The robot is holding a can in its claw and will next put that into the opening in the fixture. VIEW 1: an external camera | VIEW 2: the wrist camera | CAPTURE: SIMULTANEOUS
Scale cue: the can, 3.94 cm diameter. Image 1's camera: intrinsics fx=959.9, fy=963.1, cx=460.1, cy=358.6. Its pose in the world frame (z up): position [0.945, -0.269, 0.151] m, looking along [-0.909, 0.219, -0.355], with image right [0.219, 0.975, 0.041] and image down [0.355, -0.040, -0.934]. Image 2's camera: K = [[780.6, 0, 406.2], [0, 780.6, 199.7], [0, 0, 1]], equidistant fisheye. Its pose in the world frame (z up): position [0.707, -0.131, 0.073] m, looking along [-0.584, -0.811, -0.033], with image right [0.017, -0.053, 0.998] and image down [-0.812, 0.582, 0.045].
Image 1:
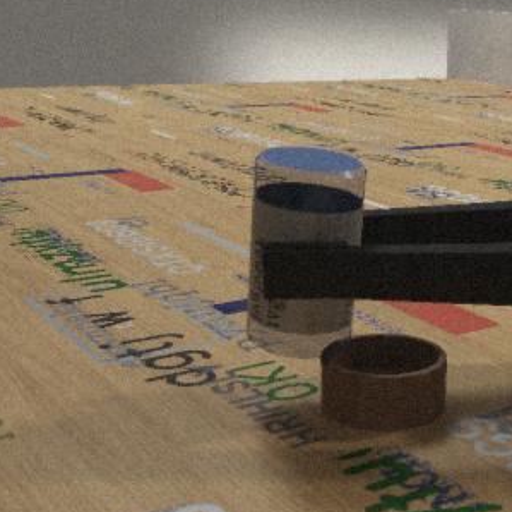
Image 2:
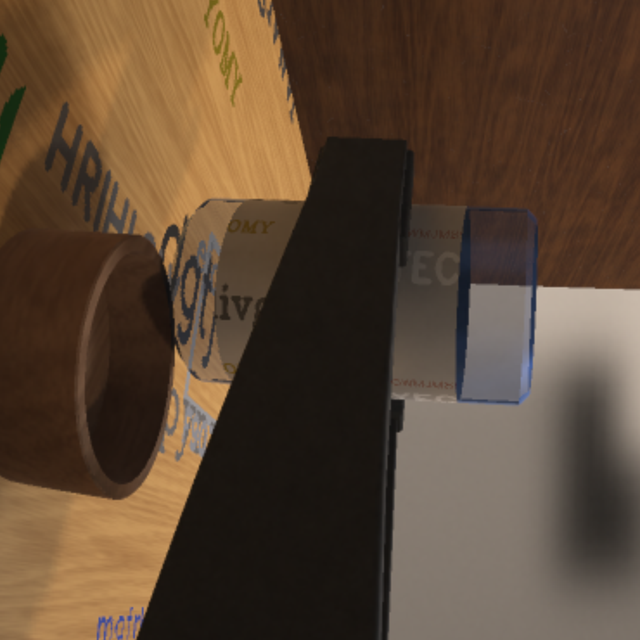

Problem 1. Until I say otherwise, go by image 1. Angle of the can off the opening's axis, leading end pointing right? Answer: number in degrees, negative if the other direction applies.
-5
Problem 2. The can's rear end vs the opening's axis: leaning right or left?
right
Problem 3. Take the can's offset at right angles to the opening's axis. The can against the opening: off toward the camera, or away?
away
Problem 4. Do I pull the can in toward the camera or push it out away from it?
Pull it in toward the camera, 5.6 mm.
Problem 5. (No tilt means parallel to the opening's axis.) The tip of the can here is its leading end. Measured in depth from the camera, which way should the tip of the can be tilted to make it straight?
Toward the camera
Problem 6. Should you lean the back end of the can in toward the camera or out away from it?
away
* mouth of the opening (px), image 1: (384, 354)
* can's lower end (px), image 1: (298, 339)
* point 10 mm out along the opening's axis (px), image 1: (384, 329)
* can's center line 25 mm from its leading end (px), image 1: (303, 277)
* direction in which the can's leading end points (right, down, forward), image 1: [-0.13, 0.91, 0.40]
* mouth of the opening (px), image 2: (133, 368)
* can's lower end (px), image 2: (204, 289)
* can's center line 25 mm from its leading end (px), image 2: (316, 296)
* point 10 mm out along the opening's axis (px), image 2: (185, 373)
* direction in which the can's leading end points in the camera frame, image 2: [-0.99, -0.03, 0.14]
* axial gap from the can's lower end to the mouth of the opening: 4.0 mm
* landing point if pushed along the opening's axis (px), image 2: (186, 288)
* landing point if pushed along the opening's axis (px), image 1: (299, 349)
